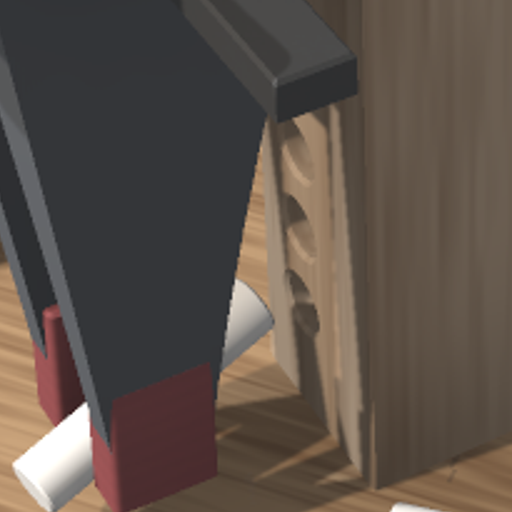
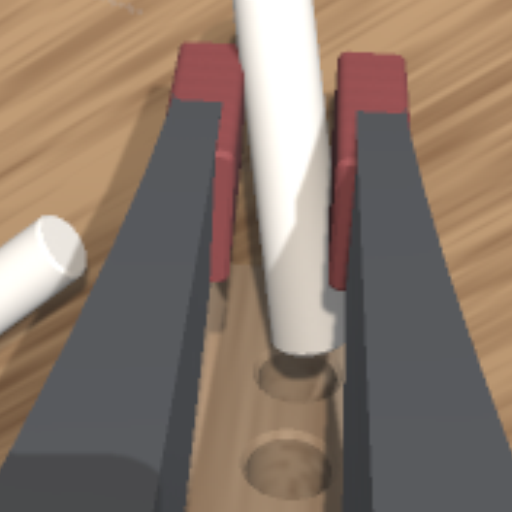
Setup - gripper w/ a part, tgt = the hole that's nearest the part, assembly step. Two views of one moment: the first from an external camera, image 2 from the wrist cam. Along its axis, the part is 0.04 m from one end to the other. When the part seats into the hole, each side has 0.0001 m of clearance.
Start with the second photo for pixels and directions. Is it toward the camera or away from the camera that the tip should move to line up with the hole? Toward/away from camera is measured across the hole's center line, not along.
Away
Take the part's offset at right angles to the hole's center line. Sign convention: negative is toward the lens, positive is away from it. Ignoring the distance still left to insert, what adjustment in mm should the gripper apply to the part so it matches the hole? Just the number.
3
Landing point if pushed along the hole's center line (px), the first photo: (296, 284)
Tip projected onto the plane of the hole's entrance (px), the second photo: (308, 388)
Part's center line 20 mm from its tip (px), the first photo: (144, 394)
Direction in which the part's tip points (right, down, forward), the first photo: [0.75, -0.60, 0.29]
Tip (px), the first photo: (255, 301)
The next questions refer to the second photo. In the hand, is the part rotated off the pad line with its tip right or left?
Right
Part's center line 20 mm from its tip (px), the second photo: (291, 163)
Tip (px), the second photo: (312, 340)
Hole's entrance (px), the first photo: (301, 303)
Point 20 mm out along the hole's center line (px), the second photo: (308, 220)
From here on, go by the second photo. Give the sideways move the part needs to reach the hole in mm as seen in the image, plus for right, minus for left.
-1 mm
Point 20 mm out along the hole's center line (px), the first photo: (172, 357)
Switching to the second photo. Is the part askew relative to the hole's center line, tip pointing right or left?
Right
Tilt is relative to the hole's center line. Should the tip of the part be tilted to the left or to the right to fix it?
The tip should be tilted to the left.
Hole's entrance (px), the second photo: (298, 372)
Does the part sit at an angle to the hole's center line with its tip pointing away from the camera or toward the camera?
Toward
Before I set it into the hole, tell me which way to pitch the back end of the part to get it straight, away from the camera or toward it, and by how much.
Toward the camera by 14°
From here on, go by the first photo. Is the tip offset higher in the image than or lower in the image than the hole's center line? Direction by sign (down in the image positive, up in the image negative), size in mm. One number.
-3
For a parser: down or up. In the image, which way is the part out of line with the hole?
up
